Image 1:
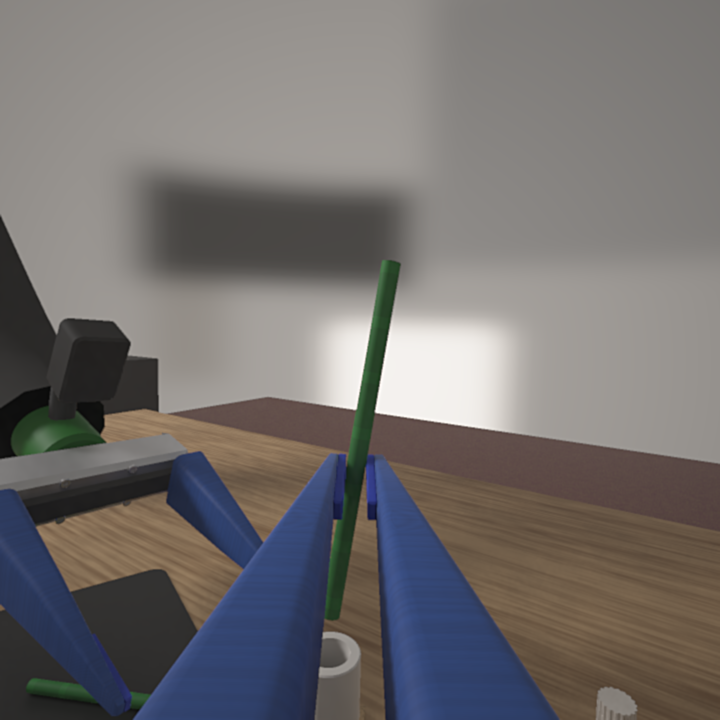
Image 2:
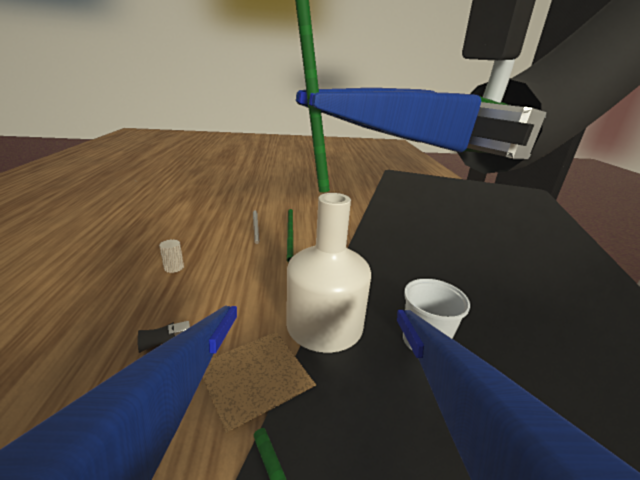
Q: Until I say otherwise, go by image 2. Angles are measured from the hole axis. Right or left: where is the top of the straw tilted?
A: left

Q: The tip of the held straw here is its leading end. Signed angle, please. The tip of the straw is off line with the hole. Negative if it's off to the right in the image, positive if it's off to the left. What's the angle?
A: -10°

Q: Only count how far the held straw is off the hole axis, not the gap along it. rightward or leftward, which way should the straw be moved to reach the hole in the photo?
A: rightward

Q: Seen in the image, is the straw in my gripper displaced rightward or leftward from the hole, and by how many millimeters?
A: Leftward, 6.0 mm

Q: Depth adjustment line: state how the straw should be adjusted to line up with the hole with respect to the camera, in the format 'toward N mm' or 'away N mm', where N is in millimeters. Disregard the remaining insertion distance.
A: away 5.6 mm

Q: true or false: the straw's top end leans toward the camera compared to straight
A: false

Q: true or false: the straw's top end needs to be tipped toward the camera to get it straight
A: true

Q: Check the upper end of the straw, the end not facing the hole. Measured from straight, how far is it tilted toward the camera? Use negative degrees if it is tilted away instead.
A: -3°
